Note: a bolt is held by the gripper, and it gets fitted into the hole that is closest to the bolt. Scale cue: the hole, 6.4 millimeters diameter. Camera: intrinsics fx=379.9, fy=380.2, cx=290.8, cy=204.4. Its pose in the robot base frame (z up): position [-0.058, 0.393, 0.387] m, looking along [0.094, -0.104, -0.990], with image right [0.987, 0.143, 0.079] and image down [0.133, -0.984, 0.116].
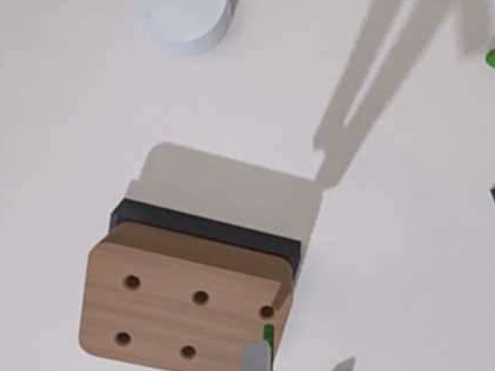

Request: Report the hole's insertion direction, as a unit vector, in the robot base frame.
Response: [0.02, 0.21, -0.98]

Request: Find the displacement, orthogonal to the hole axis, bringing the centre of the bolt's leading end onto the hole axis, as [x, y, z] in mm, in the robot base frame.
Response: [-1.4, 2.4, 0.5]

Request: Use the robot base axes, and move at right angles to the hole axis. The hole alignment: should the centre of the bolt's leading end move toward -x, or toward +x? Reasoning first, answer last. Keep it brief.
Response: Move to the right ≈ -1.2 mm, along [1.00, 0.08, 0.04]
Move further from the camera ≈ -2.5 mm, along [0.09, -0.97, -0.21]
x: -1.2 × 1.0 + -2.5 × 0.09 = -1.4 mm
=> -x

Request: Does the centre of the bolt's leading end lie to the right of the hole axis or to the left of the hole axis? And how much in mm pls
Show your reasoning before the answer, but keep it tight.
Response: Tip at [268, 328], hole at [267, 312]
Gap along the axis ≈ 7.4 mm
Pushed straight in, it lands at [269, 317]
Its miss has a component of 2.6 px to the right
Scale that way ≈ 2.23 px/mm
Offset = 2.6 / 2.23 = 1.2 mm
=> Right, 1.2 mm

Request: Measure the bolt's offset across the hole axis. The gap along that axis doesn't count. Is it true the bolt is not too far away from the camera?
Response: No

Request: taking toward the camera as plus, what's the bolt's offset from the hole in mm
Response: -2.5 mm

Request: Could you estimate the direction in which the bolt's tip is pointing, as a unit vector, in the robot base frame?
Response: [0.03, 0.18, -0.98]

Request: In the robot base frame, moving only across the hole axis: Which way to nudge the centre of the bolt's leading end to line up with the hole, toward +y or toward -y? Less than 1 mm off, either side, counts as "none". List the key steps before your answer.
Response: Move to the right ≈ -1.2 mm, along [1.00, 0.08, 0.04]
Move further from the camera ≈ -2.5 mm, along [0.09, -0.97, -0.21]
y: -1.2 × 0.08 + -2.5 × -0.97 = 2.3 mm
=> +y

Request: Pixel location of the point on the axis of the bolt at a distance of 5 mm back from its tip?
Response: [268, 335]

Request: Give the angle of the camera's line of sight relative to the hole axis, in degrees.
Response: 34 degrees

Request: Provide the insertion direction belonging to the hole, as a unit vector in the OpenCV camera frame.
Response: [-0.02, -0.32, 0.95]

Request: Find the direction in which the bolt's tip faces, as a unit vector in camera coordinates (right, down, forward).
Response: [-0.02, -0.28, 0.96]

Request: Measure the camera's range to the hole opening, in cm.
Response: 17.7 cm

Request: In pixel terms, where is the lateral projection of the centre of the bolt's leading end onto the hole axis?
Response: [266, 322]
